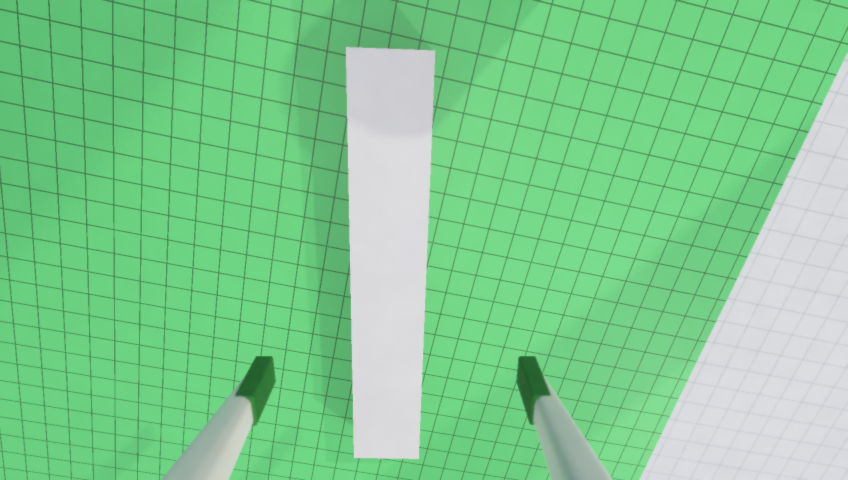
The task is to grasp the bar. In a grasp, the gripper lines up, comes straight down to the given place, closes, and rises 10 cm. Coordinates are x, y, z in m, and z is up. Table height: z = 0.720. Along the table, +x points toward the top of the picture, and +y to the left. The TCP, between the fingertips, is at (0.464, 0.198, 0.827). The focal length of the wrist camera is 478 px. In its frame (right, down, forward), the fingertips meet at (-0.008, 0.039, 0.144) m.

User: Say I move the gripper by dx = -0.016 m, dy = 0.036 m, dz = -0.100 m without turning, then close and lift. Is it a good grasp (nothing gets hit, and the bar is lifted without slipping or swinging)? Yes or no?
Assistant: No
